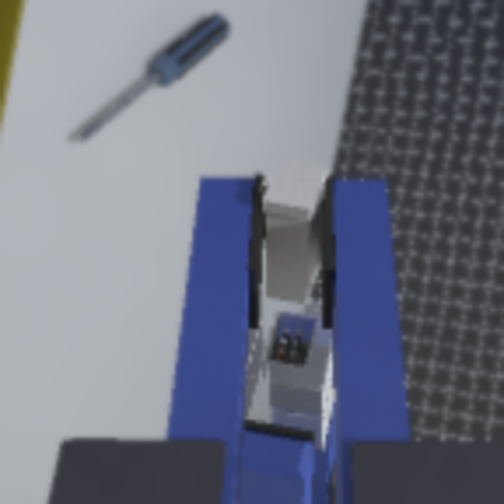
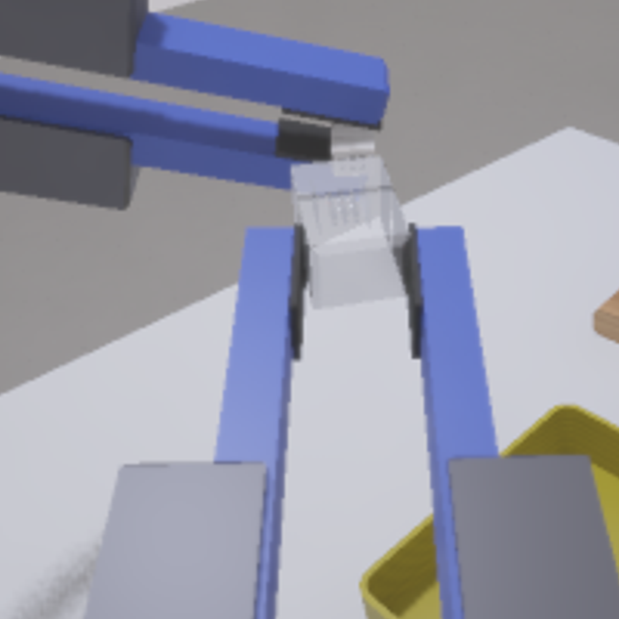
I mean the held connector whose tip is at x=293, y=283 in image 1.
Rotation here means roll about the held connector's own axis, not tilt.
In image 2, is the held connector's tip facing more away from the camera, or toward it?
Toward

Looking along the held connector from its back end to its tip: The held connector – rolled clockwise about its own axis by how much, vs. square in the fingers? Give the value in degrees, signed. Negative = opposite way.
14.5

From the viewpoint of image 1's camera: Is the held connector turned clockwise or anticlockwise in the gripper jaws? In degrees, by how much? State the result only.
Clockwise, 14.5°
